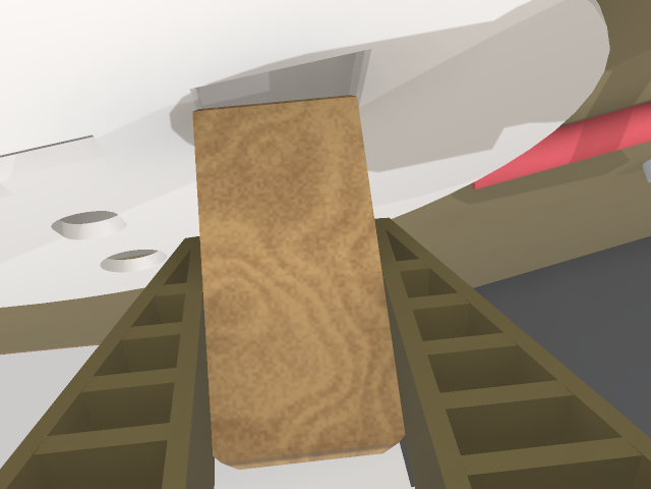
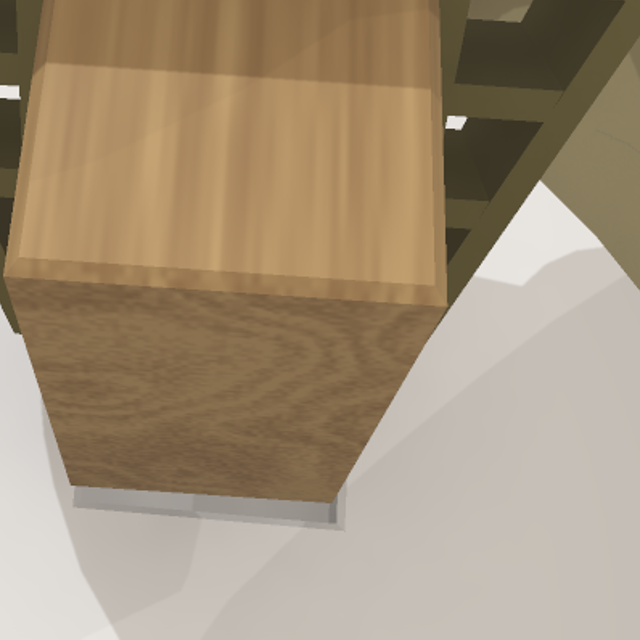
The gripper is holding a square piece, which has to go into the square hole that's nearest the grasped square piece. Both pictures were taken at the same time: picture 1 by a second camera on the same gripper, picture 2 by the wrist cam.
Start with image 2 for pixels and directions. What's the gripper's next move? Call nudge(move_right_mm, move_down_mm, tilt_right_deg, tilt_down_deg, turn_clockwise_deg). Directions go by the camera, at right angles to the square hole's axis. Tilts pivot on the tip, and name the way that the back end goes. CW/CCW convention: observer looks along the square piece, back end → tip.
nudge(3.0, 0.1, 7, 9, 0)

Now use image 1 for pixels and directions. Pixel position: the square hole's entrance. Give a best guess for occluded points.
(283, 104)

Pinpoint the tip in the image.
(278, 137)

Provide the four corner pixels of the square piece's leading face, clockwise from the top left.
(198, 109), (350, 94), (344, 161), (217, 173)

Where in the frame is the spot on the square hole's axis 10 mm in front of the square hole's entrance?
(293, 144)

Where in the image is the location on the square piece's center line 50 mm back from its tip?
(299, 349)

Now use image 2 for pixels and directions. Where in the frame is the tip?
(208, 372)

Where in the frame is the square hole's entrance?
(220, 382)

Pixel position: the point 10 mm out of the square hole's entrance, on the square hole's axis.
(232, 370)

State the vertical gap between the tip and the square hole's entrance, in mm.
8 mm

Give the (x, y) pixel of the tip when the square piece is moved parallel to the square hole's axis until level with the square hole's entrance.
(200, 382)

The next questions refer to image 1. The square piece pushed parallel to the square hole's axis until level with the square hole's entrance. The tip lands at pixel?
(271, 107)
